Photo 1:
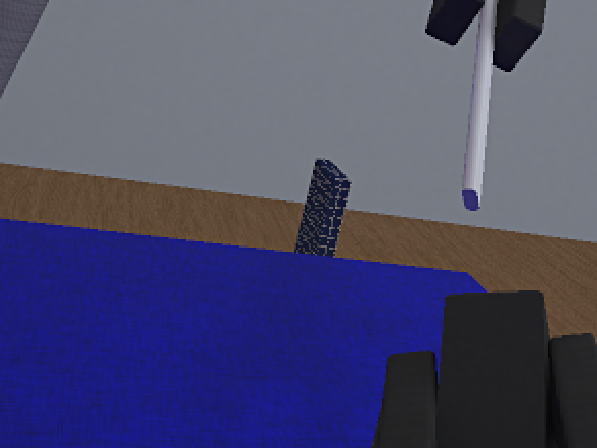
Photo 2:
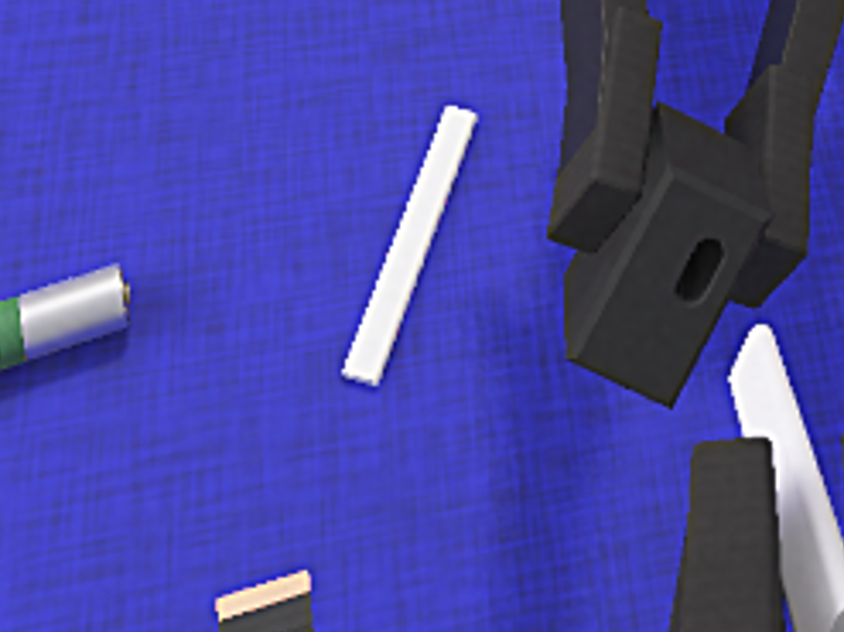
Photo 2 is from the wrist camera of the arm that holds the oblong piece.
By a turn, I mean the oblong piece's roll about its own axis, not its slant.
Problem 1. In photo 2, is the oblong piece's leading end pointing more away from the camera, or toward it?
away
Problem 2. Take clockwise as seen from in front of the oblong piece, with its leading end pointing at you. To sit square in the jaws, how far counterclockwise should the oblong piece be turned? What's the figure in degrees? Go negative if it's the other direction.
-32
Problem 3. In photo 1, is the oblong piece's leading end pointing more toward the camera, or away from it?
toward
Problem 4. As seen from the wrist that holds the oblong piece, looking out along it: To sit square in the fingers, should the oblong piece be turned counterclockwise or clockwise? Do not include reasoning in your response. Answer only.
counterclockwise
